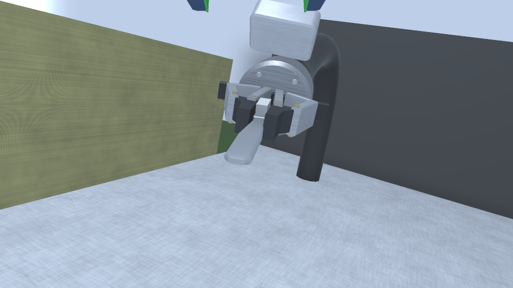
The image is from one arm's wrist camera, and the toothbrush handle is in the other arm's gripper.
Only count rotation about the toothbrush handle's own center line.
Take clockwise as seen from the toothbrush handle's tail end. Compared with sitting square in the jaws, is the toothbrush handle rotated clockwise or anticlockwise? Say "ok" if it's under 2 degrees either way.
clockwise
